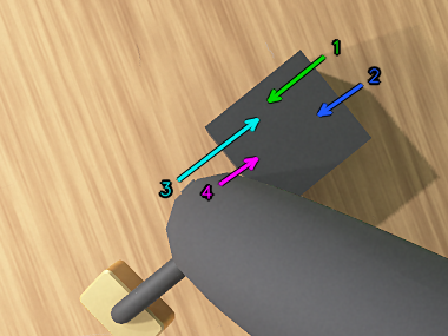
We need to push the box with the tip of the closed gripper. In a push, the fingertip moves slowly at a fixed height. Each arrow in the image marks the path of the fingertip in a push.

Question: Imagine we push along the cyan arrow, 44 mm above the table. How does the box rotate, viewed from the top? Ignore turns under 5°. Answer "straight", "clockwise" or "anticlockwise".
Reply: clockwise
